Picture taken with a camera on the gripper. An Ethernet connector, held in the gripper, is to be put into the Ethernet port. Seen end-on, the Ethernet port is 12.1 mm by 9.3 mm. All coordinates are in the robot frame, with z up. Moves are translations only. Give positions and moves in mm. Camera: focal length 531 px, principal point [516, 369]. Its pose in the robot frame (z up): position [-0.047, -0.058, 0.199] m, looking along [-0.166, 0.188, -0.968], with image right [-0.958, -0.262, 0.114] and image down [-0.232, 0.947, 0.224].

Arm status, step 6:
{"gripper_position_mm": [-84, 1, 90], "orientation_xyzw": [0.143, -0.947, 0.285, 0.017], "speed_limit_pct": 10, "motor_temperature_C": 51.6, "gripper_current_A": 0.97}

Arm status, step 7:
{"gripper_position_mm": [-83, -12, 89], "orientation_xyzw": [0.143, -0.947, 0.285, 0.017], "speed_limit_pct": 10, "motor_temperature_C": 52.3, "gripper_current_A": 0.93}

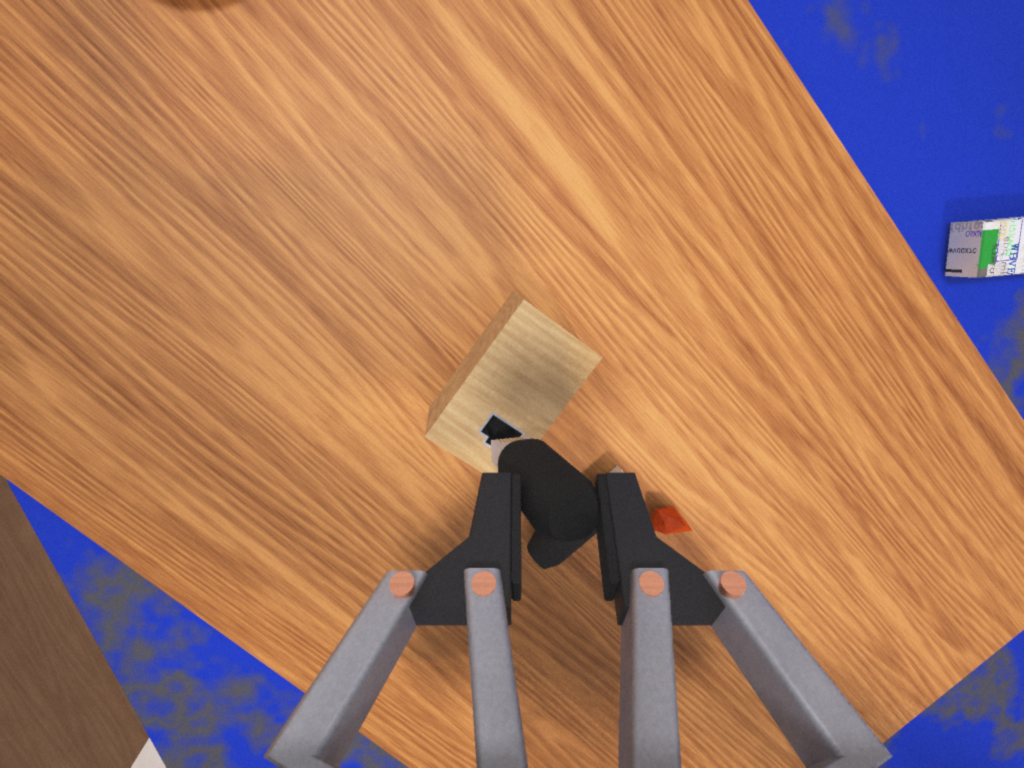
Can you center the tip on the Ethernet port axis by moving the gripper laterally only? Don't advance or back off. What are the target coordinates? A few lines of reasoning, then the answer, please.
Now at [-83, -12, 89]
Move by [1, 2, 0]
x: -83 + 1 = -82
y: -12 + 2 = -10
z: 89 + 0 = 89
Answer: [-82, -10, 89]
